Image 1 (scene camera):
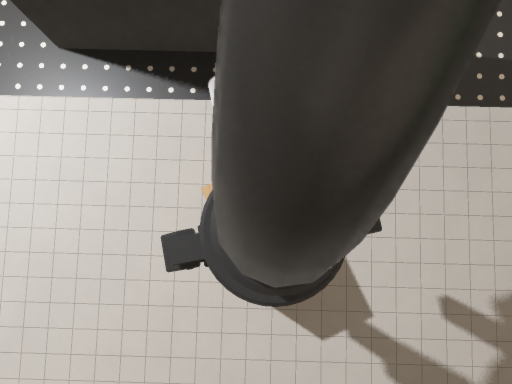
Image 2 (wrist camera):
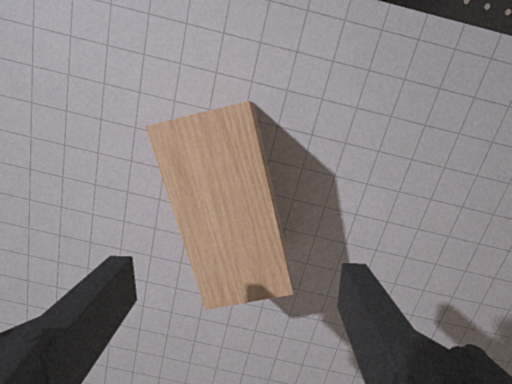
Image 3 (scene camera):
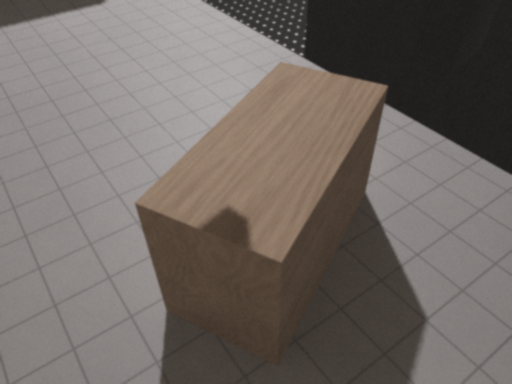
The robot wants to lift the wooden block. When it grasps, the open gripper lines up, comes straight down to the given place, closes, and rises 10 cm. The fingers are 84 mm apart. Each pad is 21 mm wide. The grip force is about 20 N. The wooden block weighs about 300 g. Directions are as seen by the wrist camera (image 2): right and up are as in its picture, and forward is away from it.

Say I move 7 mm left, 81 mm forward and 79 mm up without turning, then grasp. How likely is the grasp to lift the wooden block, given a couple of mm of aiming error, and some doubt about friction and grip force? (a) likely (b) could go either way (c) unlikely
b

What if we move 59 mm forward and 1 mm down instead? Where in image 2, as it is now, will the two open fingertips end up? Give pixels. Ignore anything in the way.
(174, 252) and (311, 256)

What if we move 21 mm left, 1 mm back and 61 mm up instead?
(82, 131) and (287, 135)

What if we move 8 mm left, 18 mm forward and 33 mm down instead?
(133, 338) and (311, 345)
